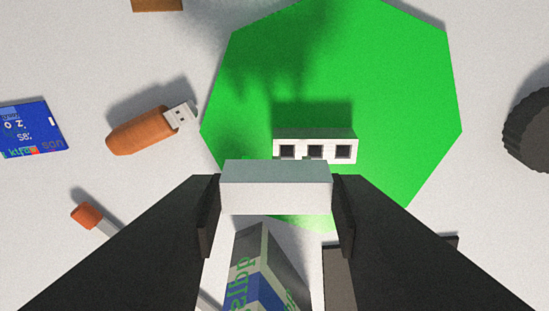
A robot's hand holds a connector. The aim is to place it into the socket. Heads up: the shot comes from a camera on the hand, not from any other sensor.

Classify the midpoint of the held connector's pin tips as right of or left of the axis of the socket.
Left

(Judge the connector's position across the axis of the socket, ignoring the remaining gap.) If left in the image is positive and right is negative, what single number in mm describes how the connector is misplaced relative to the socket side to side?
+16.4 mm

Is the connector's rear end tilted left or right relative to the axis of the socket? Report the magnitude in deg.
0.0°
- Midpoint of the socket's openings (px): (315, 151)
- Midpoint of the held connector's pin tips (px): (276, 159)
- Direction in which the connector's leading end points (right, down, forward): [0.00, -0.46, 0.89]
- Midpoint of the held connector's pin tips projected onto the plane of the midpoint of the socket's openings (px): (276, 151)
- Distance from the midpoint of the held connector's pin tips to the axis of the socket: 16.5 mm
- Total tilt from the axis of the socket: 0.0°
